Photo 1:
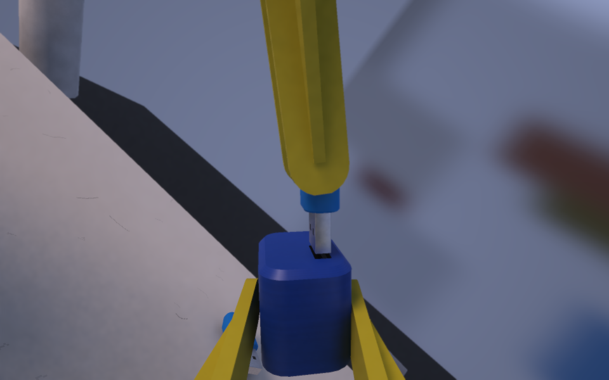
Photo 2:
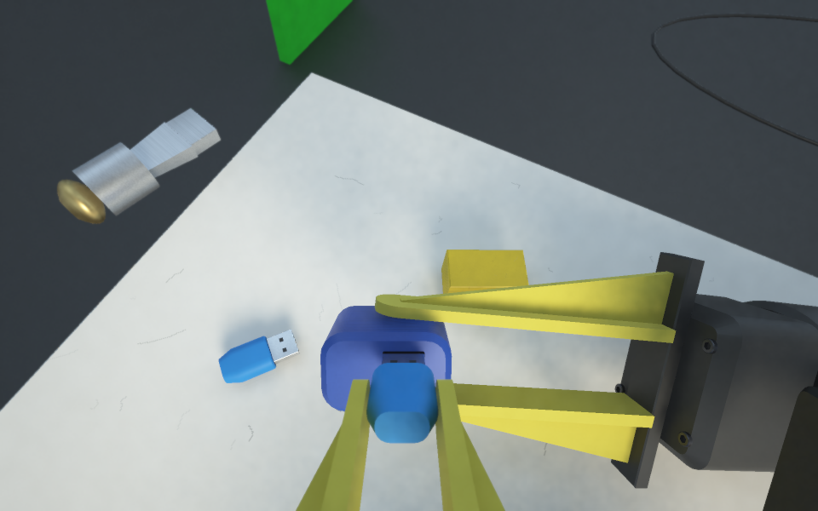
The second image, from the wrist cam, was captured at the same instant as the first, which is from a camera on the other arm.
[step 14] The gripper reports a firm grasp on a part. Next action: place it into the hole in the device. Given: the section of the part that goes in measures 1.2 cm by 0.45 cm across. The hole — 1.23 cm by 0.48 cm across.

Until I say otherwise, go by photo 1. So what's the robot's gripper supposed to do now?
It's lined up and straight, so push it straight in.
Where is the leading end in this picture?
(319, 247)
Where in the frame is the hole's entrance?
(319, 251)
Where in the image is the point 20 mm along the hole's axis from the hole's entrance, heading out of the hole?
(319, 184)
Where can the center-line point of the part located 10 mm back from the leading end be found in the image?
(319, 214)
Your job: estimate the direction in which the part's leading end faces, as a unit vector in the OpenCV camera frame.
[0.01, 0.99, 0.14]
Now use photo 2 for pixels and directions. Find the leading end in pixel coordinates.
(403, 360)
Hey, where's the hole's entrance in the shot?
(403, 359)
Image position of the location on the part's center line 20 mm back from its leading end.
(402, 394)
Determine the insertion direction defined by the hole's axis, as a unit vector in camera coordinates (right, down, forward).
[0.00, -0.18, 0.98]
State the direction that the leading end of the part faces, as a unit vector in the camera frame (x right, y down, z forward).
[0.00, -0.18, 0.98]
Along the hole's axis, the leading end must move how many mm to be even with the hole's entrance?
1 mm
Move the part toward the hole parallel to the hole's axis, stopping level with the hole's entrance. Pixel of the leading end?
(403, 359)
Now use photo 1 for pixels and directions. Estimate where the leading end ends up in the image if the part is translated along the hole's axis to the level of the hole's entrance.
(319, 251)
